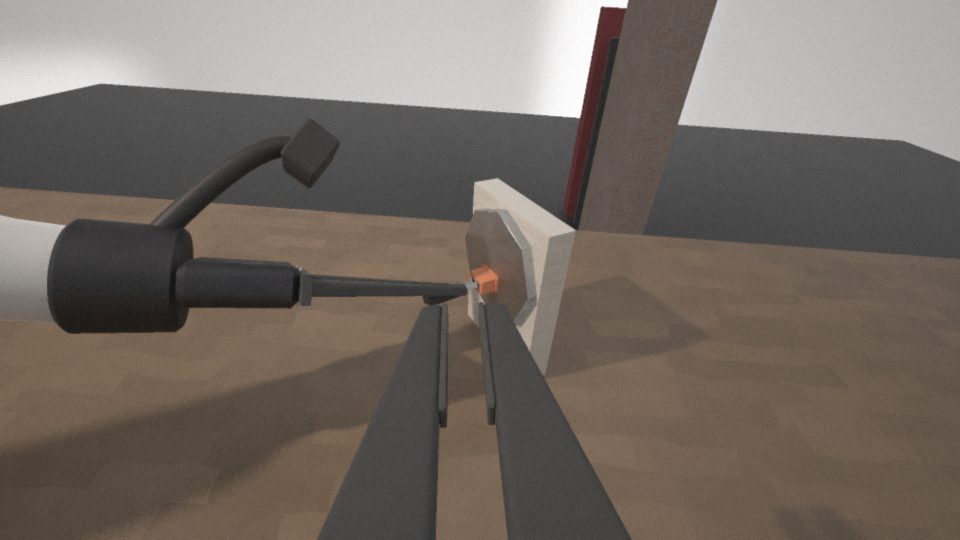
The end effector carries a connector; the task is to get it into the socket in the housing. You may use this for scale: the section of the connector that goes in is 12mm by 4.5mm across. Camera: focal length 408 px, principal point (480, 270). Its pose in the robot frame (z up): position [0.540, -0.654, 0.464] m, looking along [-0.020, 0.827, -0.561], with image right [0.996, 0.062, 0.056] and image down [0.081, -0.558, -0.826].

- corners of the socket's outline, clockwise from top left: (472, 276), (479, 284), (479, 288), (472, 281)
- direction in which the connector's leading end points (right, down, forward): [0.83, -0.27, 0.49]
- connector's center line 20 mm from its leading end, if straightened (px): (452, 290)

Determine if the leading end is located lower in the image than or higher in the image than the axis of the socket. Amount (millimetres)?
1 mm lower
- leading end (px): (473, 284)

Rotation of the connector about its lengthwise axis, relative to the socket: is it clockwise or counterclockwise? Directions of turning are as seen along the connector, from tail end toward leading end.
counterclockwise

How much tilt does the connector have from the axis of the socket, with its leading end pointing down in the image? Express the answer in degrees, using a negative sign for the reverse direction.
-2

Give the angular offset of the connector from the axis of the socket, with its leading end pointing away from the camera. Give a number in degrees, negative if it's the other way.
3

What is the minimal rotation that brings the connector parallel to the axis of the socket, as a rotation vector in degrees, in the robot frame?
[0, 0, -4]
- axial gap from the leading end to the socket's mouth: 2 mm
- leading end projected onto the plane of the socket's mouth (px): (475, 283)

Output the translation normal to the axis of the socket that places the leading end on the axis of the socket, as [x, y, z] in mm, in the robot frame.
[-0.3, 0.4, 0.7]

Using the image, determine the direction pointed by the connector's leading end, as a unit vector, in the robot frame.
[0.79, 0.61, 0.00]
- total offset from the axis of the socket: 1 mm
